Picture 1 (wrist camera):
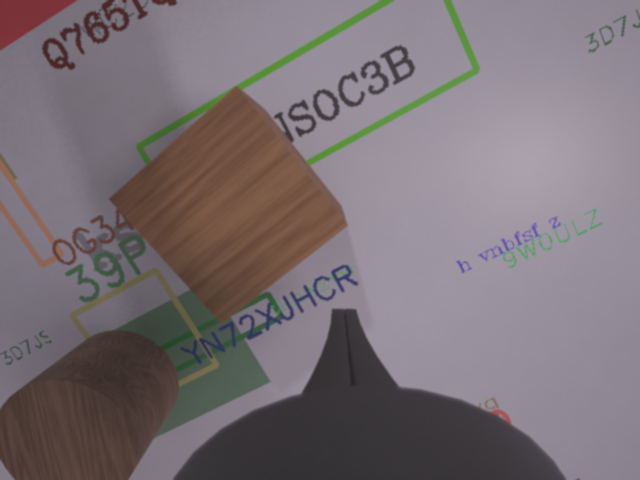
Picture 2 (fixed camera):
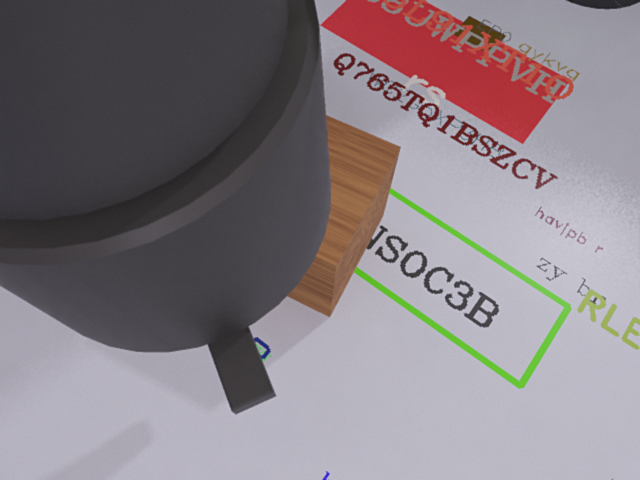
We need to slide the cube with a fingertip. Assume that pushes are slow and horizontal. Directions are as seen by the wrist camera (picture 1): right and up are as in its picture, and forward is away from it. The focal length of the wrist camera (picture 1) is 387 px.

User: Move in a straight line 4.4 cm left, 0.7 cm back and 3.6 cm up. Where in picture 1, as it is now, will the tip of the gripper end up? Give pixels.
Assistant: (235, 228)

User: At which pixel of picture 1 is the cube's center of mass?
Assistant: (245, 202)

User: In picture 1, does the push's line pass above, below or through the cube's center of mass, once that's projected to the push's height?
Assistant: Below it

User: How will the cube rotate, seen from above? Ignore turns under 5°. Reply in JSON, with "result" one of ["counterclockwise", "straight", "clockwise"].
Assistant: {"result": "clockwise"}
